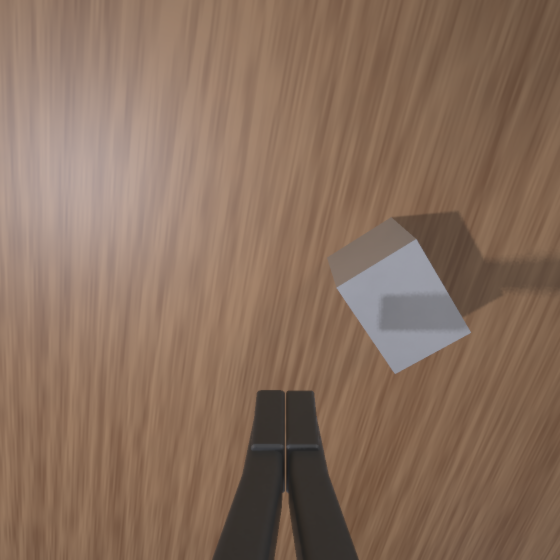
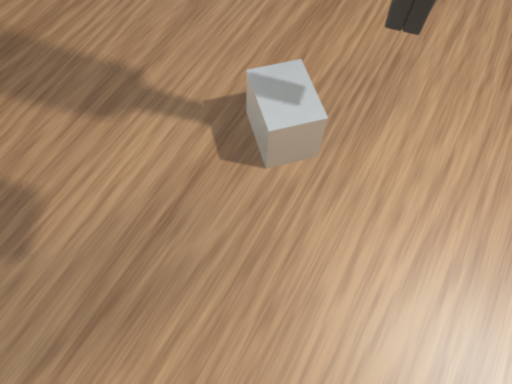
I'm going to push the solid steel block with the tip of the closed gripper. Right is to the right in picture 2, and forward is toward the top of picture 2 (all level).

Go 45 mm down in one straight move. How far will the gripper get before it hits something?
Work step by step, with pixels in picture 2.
Path of the gripper's tip: (403, 21) to (377, 86)
Height above the table: 113 mm to 68 mm
Nothing is in the way.
Answer: All the way
